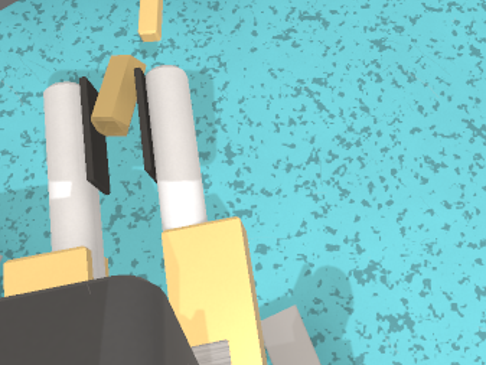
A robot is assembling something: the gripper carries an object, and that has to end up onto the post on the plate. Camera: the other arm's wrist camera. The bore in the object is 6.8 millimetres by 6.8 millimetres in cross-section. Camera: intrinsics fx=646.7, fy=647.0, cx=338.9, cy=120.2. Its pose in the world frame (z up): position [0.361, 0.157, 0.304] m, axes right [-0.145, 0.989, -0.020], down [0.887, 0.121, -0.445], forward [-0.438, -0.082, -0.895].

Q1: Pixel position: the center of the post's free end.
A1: (149,37)

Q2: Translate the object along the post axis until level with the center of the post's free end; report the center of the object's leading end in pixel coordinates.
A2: (129,43)

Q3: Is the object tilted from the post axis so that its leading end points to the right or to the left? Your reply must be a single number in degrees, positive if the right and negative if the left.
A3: 10

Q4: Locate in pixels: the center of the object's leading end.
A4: (127,65)

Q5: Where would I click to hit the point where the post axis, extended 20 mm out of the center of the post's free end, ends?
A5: (146,88)

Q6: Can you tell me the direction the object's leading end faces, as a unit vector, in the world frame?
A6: [-0.99, -0.08, -0.11]

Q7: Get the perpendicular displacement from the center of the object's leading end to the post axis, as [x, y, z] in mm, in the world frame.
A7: [-1.7, 7.3, 2.5]

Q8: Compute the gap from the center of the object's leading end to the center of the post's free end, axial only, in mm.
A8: 8.8 mm

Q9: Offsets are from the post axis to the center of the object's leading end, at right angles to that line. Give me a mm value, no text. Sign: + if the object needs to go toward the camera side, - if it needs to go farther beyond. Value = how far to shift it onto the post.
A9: 4.8

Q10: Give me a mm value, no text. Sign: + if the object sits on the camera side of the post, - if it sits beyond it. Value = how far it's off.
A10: -4.8

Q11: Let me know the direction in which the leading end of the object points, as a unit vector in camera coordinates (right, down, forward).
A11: [0.06, -0.84, 0.54]

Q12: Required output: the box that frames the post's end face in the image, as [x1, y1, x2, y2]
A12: [139, 32, 159, 42]

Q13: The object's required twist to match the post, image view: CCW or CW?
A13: CW

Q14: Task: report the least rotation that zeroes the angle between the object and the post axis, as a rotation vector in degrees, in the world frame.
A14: [-1, 6, 8]

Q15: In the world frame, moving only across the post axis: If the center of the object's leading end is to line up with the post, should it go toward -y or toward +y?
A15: +y

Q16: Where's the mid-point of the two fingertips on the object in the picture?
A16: (117,82)

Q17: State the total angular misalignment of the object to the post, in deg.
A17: 10 deg
